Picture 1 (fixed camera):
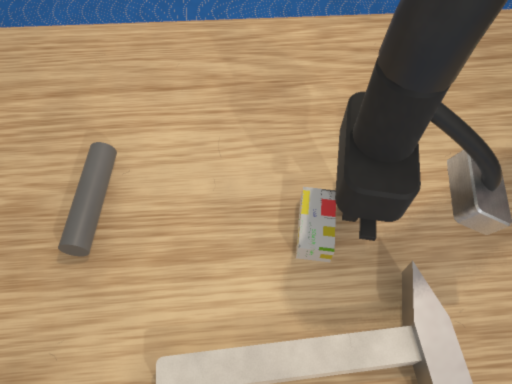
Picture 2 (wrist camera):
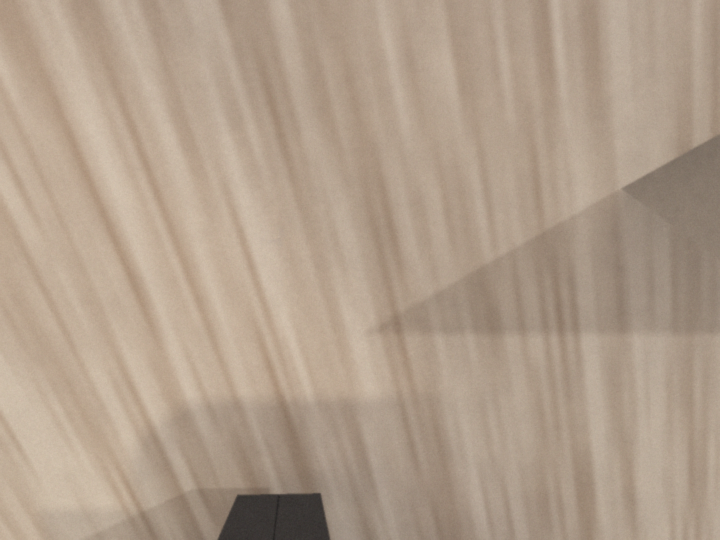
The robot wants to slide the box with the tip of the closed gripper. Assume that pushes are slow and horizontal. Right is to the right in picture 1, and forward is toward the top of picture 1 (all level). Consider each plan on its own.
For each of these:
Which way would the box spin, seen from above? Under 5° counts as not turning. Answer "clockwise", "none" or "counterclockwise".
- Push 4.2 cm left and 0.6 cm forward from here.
counterclockwise
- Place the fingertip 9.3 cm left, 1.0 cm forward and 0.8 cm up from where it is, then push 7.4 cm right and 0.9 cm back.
clockwise
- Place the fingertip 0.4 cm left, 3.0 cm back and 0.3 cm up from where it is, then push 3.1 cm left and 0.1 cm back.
clockwise
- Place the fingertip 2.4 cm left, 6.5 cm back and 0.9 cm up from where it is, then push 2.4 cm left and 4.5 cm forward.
clockwise
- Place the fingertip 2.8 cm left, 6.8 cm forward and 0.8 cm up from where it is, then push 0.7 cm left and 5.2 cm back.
none
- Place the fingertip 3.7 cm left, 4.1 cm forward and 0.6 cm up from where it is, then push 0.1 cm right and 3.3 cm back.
none
